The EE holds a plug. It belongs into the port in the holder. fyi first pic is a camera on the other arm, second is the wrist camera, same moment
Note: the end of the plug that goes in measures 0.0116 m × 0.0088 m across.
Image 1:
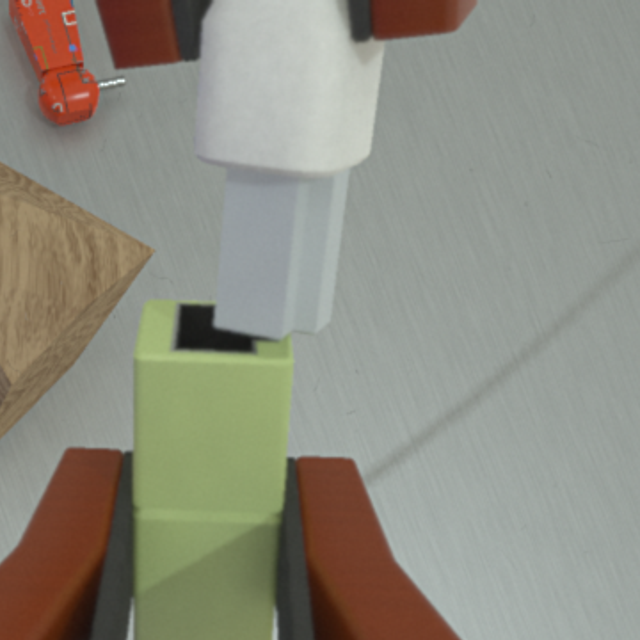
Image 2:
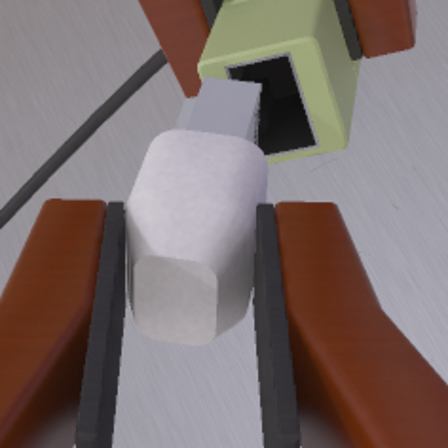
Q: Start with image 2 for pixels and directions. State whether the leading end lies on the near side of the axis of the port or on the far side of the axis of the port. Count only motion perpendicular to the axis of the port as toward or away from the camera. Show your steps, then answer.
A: Image 2: leading end at (231, 120), port at (272, 107)
Image 1: leading end at (267, 319), port at (214, 327)
Let g be the gap along the axis, d the offset away from image 2's camera, and s the offset to the right in image 2
s ≈ -4.3 mm
In image 2 it looks 2.7 mm out along the axis: 0.49 g + 0.87 d + 0.03 s = 2.7
In image 1 it looks 0.9 mm out along the axis: 0.93 g + 0.31 d + 0.19 s = 0.9
Solving: g = 0.9 mm, d = 2.7 mm
Answer: Far side
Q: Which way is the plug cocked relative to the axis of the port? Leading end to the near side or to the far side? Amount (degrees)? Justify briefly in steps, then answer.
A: Leading end at (231, 120)
30 mm back along its center line: (179, 287)
If it were straight, that would be at (183, 268)
The difference has a component of 20.1 px to the far side
At about 7.95 px/mm, that's 20.1 / 7.95 = 2.5 mm
Its rear end leans asin(2.5 / 30) = 5° that way, so its leading end points to the near side
Answer: 5° to the near side
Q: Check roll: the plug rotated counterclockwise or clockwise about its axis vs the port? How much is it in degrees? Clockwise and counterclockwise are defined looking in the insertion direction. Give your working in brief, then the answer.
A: Across its leading end, its midline runs from (194, 115) to (268, 124)
Matched to the port, that would run from (196, 126) to (266, 113)
So it's rolled about 21° clockwise
Answer: 21° clockwise
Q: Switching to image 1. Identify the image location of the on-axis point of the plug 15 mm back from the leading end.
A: (284, 159)
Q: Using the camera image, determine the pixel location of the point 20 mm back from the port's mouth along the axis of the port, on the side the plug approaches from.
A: (222, 113)
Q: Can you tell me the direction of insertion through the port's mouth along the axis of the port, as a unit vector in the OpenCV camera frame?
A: [-0.03, 0.87, 0.49]
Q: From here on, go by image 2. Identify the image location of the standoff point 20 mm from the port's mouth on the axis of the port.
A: (248, 198)
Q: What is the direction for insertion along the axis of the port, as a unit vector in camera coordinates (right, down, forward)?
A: [0.18, -0.54, 0.82]
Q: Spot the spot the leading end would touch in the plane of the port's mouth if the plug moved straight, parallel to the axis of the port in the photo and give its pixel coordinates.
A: (232, 116)
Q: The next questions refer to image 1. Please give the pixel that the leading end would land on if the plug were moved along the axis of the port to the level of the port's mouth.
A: (267, 329)
